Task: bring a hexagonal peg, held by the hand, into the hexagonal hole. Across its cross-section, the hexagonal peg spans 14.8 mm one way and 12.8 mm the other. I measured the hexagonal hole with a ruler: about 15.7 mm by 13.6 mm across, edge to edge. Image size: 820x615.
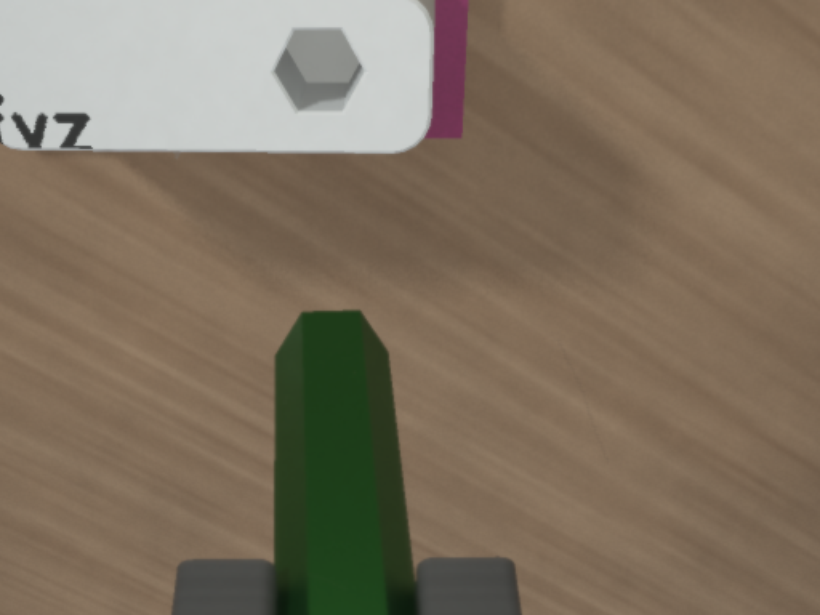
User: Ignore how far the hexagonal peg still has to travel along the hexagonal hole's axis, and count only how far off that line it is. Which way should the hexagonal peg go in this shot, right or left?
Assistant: It should go left.
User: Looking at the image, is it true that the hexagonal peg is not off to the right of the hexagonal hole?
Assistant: No
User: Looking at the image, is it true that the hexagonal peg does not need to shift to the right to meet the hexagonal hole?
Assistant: Yes
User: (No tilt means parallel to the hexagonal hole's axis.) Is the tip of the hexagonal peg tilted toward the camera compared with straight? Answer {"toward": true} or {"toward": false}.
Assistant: {"toward": true}
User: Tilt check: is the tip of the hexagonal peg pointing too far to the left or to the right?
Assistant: left
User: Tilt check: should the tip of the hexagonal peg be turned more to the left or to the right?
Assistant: right
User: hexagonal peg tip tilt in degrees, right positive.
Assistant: -7
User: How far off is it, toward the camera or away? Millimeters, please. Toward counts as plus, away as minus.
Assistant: -11 mm
